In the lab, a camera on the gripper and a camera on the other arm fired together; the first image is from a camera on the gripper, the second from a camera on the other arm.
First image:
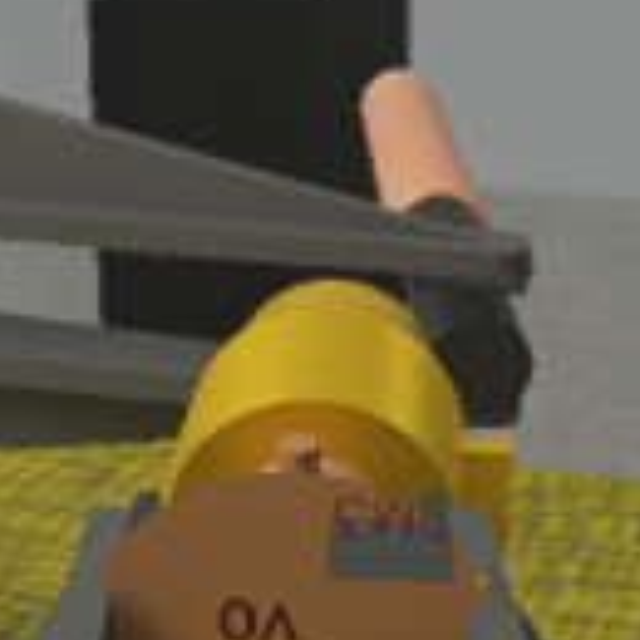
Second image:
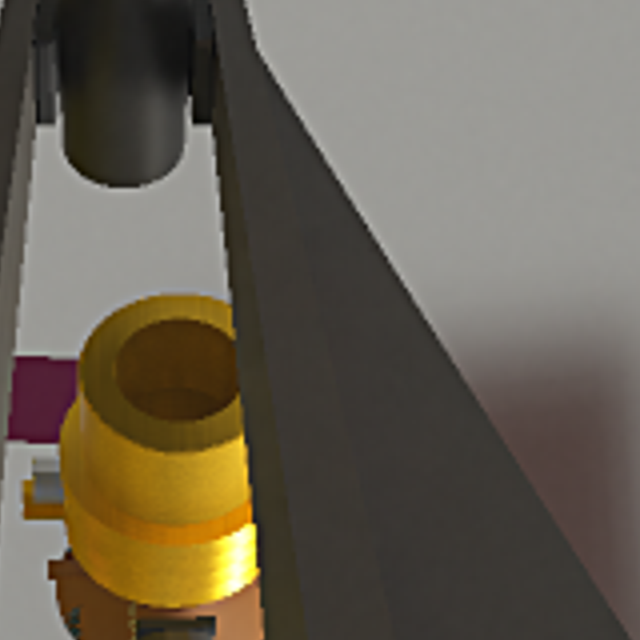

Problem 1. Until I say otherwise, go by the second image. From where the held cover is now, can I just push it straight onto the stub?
Not yet. Swing the held cover's rear end 5 degrees farther from the camera, pivoting on its leading end. Move the held cover 8 mm left and 21 mm farther from the camera. Then push it straight on.
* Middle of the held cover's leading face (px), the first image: [334, 376]
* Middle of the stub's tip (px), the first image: [480, 368]
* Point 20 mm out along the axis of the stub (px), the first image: [497, 425]
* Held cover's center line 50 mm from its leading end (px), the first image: [306, 567]
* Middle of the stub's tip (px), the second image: [123, 141]
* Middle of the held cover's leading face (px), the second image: [180, 368]
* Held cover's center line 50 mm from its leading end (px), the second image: [171, 542]
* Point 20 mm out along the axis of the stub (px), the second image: [123, 234]
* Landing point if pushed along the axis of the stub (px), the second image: [186, 279]
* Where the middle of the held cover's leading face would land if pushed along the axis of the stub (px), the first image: [331, 320]
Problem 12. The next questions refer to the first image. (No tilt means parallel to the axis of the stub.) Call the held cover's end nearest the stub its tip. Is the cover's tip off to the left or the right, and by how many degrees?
The right, 4°
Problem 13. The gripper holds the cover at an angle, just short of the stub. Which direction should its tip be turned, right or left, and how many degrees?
Left, 4 degrees
